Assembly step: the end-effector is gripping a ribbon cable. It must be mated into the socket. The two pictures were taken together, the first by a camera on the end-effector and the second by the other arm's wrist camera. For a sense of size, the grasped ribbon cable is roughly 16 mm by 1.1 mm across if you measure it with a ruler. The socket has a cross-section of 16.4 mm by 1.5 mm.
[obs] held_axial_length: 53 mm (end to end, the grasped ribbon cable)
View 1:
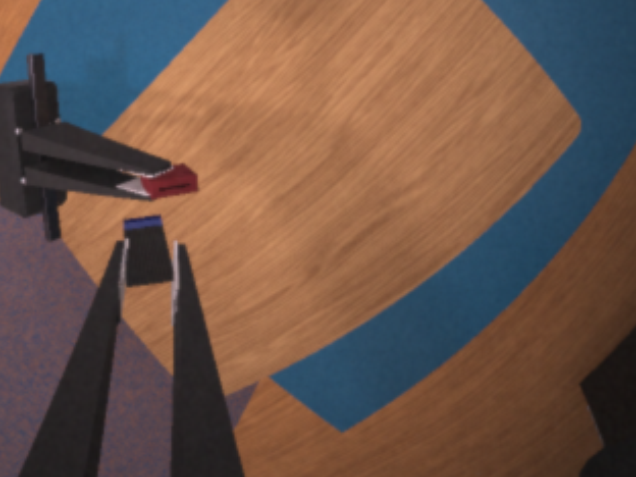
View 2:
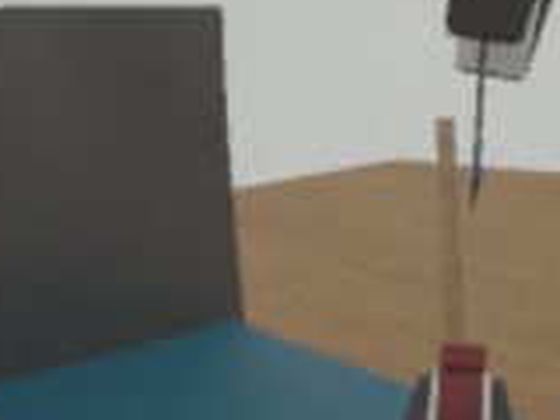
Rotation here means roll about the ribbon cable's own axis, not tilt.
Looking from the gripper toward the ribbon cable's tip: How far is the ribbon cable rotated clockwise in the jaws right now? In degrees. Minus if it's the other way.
-10
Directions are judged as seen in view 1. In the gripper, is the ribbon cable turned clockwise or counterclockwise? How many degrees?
10 degrees counterclockwise
